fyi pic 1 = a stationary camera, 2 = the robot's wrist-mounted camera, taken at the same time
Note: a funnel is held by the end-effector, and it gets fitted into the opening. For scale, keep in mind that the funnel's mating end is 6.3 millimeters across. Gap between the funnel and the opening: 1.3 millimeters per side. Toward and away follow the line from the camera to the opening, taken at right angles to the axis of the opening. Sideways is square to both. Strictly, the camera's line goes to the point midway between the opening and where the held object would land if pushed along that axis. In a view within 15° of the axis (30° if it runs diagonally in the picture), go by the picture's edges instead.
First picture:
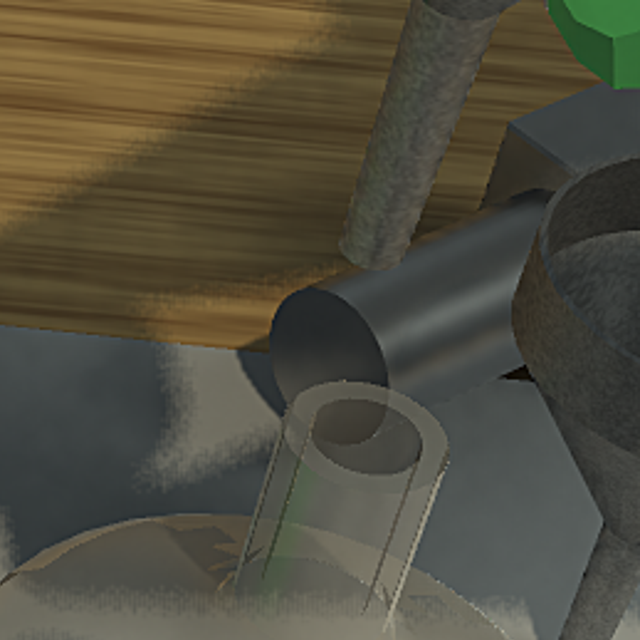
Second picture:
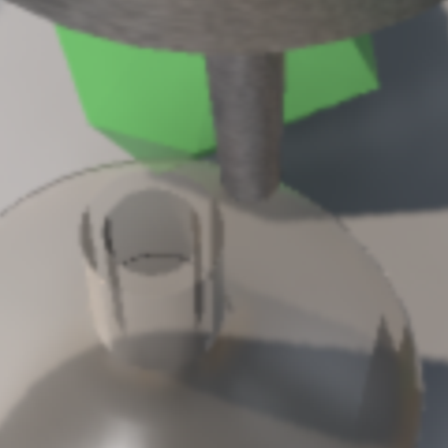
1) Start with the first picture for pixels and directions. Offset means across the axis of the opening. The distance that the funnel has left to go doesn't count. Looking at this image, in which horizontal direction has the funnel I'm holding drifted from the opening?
To the left.
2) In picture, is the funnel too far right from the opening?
No
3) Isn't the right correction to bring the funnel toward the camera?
Yes
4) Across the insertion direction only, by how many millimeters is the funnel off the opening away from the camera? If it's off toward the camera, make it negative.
+7.7 mm
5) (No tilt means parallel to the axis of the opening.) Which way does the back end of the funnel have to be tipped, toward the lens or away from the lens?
Away from the lens
